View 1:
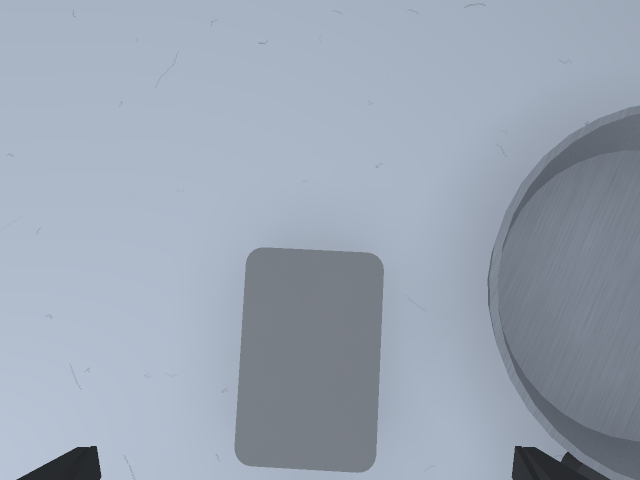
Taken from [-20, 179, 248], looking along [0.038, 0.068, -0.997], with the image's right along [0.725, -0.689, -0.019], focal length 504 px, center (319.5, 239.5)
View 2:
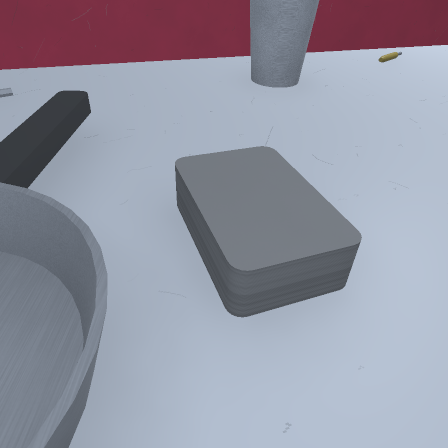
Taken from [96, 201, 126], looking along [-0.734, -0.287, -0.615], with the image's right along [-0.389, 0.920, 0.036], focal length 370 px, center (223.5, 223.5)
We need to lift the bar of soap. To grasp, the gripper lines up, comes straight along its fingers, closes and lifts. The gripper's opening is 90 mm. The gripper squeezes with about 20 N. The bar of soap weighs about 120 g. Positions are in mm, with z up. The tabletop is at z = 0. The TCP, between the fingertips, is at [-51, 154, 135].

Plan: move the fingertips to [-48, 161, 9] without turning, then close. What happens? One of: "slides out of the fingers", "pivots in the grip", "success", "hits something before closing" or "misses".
success

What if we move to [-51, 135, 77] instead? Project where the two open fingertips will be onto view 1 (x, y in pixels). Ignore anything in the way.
[218, 442] and [491, 442]

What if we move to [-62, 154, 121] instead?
[90, 473] and [459, 473]

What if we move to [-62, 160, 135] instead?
[46, 475] and [459, 475]
